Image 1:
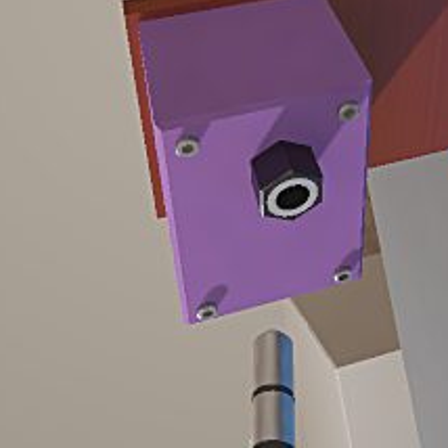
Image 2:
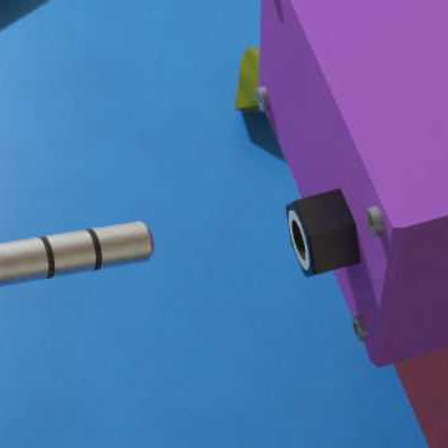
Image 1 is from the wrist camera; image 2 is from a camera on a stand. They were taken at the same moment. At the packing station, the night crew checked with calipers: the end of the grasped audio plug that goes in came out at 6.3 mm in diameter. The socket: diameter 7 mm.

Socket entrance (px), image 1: (292, 197)
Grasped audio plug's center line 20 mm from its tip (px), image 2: (25, 260)
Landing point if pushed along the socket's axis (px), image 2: (300, 199)
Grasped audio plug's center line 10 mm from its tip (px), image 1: (273, 403)
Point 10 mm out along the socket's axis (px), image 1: (308, 241)
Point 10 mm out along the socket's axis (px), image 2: (241, 256)
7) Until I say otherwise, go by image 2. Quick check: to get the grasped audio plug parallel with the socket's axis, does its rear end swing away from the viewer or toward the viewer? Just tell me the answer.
Away
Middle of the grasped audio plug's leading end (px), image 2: (148, 240)
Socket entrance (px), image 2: (298, 240)
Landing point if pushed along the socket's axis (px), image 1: (239, 212)
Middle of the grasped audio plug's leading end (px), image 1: (273, 338)
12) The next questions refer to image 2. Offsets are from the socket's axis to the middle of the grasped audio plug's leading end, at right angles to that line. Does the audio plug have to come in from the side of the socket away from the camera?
No
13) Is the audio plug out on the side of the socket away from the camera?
No
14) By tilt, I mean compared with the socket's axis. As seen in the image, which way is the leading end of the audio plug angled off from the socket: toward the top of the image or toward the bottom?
bottom
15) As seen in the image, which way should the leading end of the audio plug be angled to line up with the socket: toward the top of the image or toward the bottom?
top
